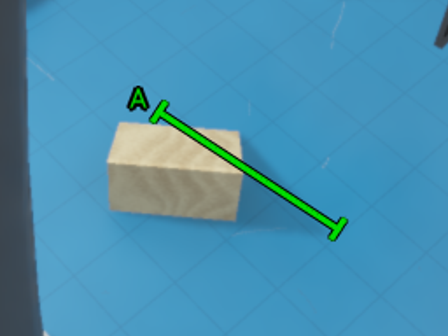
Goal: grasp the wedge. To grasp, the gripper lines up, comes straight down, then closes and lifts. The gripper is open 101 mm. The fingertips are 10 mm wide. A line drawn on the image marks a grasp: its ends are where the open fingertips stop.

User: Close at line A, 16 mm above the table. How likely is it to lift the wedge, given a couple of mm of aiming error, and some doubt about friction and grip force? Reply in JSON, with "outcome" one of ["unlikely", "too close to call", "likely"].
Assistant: {"outcome": "unlikely"}
